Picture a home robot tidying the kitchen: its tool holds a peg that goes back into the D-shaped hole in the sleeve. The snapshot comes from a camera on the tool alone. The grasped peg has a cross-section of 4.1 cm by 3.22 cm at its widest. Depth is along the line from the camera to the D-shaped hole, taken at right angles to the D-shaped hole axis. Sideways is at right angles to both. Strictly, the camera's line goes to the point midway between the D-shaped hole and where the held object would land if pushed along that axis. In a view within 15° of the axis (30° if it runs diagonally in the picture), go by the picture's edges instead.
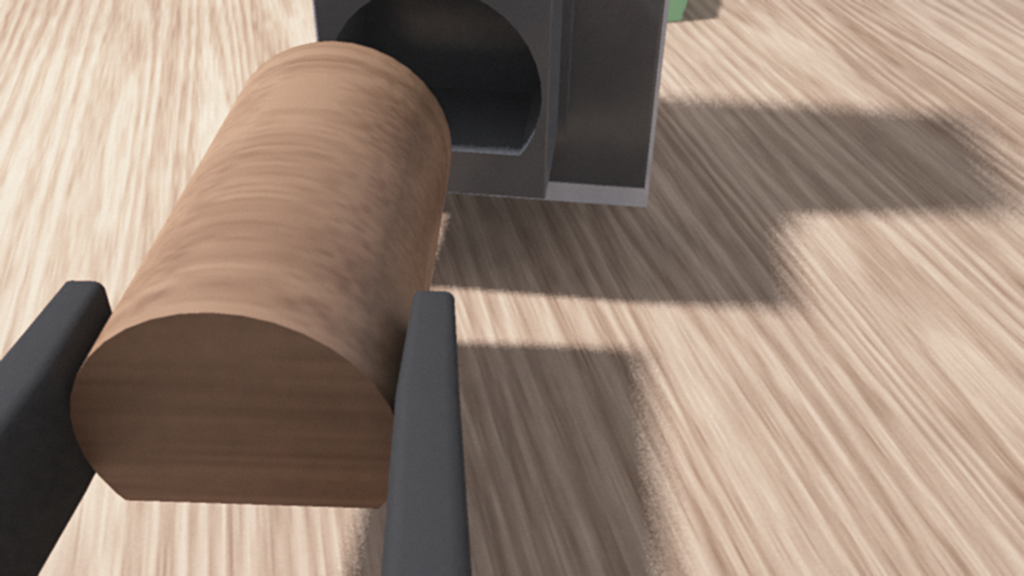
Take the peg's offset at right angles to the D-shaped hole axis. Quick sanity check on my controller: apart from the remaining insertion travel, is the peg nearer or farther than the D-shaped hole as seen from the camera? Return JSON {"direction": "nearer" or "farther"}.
{"direction": "farther"}
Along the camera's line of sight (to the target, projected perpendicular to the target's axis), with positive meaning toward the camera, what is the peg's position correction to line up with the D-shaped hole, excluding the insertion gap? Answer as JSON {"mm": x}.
{"mm": 9}
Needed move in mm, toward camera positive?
9 mm
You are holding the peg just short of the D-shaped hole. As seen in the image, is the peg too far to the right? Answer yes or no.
No
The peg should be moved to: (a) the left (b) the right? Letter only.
b
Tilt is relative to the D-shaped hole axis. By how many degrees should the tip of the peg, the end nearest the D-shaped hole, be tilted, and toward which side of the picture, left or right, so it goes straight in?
5° to the right
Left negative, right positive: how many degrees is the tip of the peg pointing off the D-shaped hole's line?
-5°
